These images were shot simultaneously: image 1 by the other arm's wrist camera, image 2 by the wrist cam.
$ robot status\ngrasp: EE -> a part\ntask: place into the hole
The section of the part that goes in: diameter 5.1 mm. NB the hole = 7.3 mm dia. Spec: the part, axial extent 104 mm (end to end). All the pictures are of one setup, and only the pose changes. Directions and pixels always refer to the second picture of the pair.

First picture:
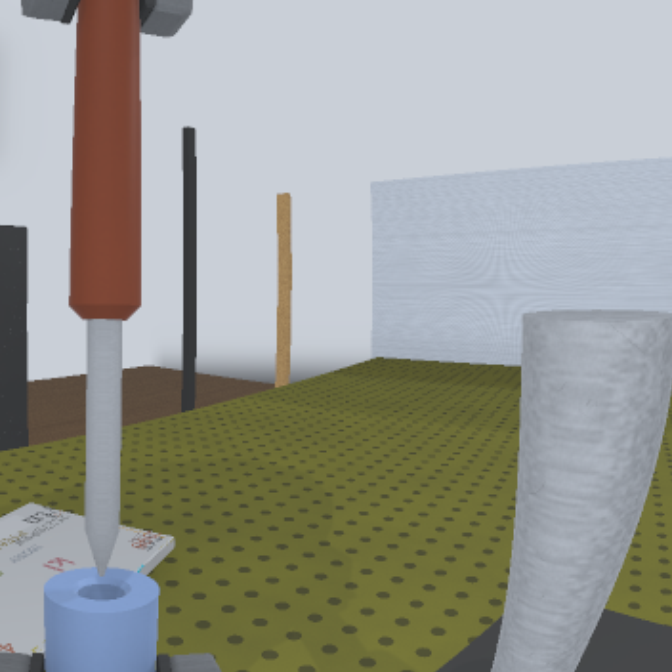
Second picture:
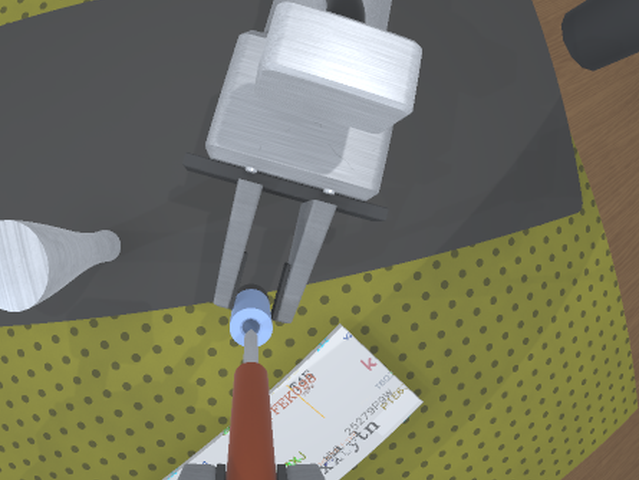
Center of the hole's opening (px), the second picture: (251, 328)

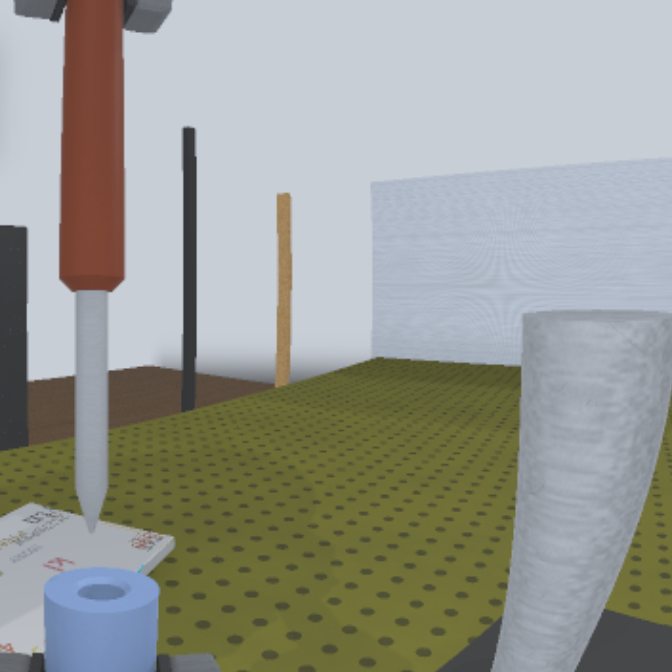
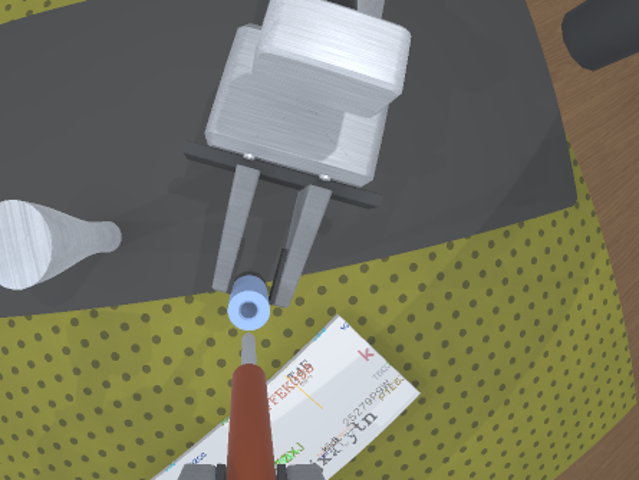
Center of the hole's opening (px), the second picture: (248, 311)

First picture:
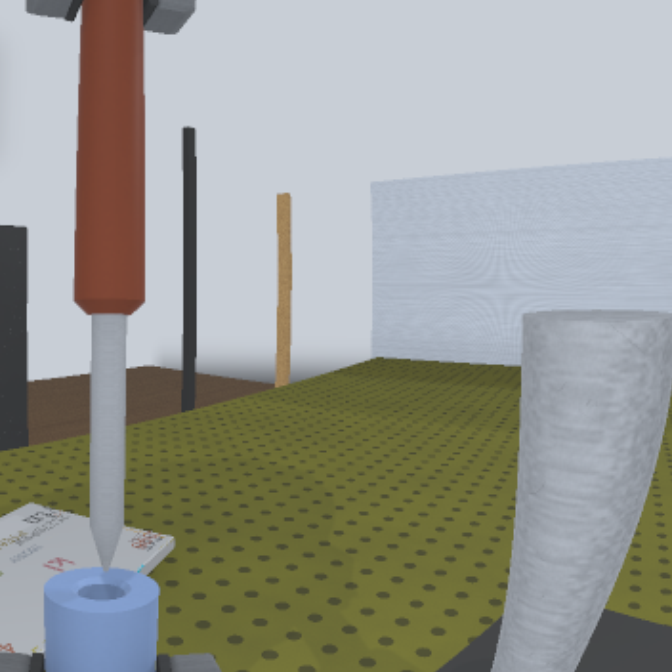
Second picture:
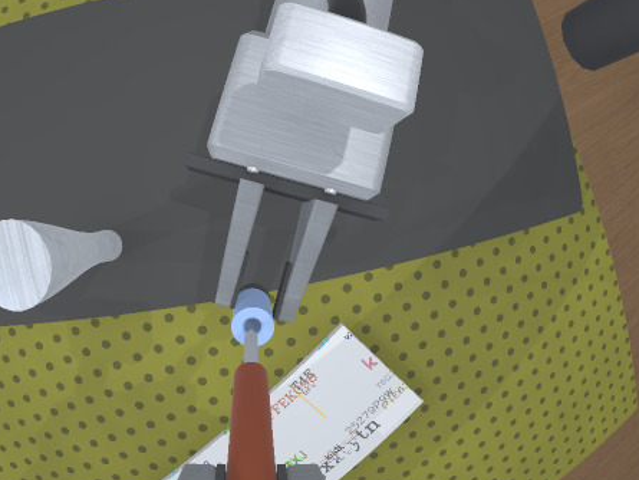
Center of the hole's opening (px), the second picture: (252, 327)

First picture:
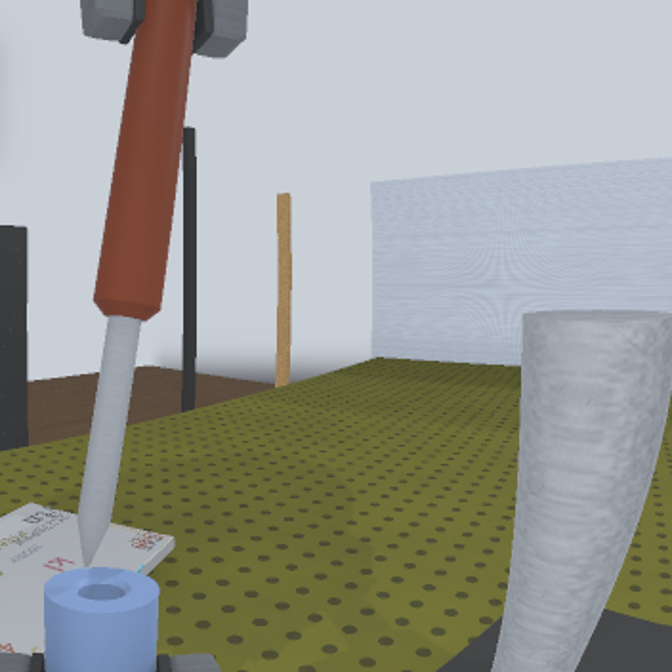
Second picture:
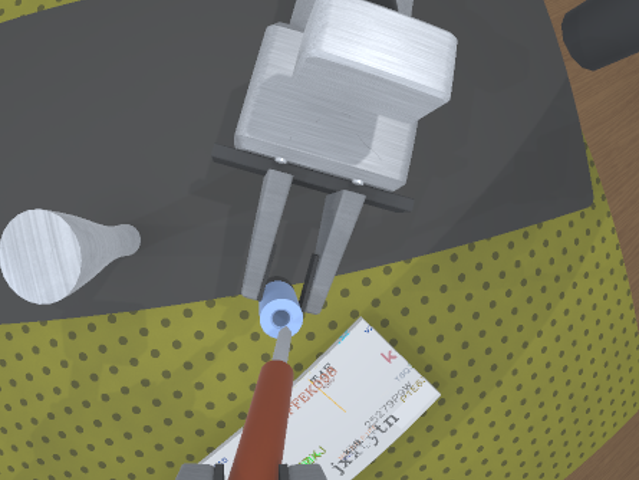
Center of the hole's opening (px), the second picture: (281, 319)

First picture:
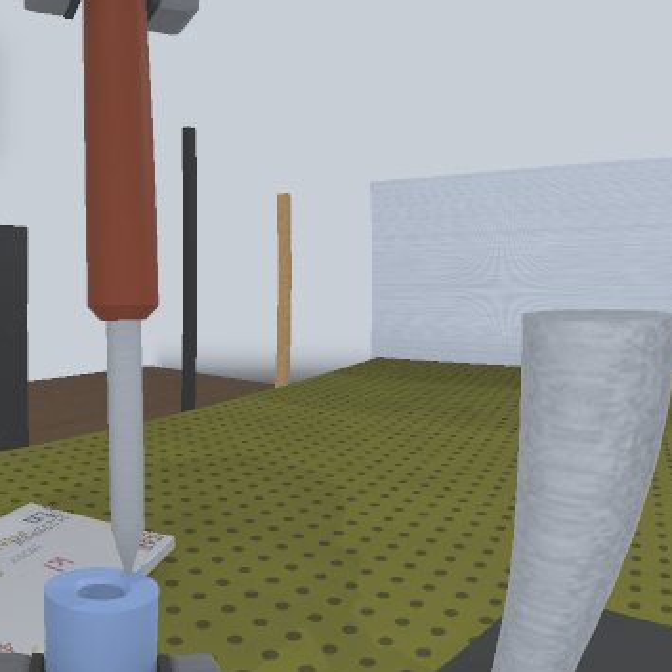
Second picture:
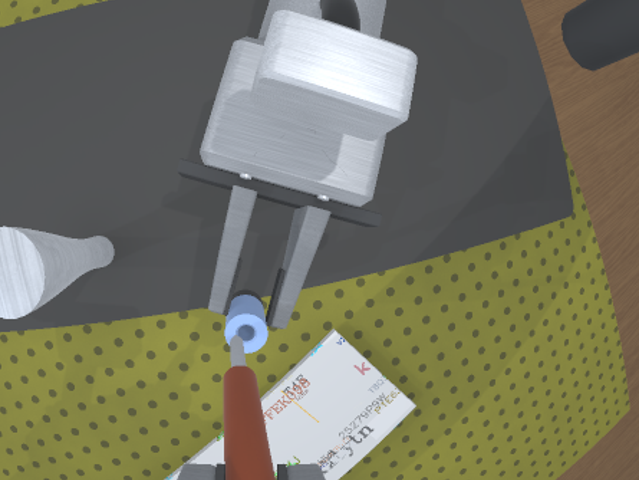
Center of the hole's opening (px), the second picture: (246, 333)

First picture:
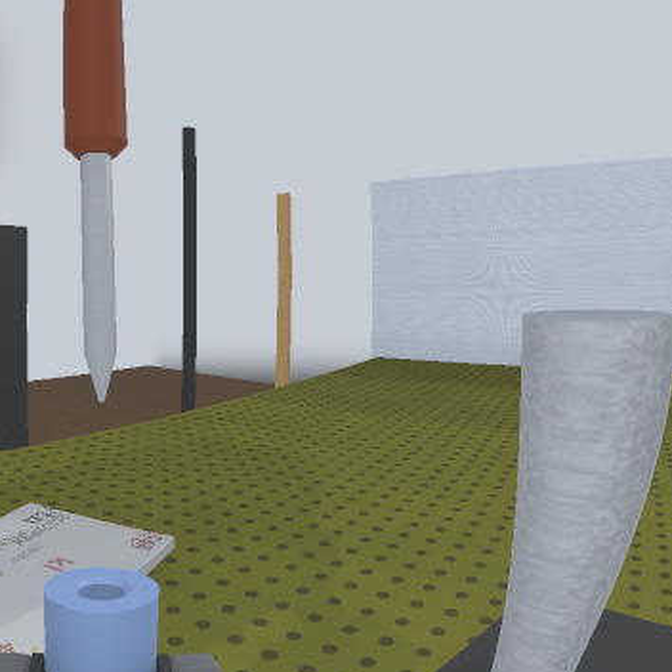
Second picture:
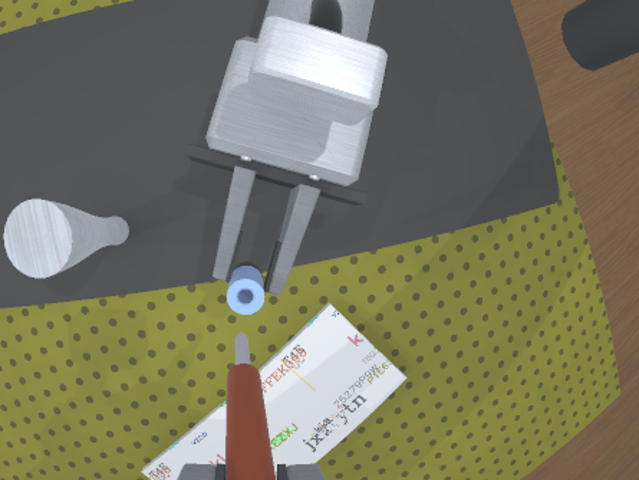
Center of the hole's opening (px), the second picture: (245, 297)
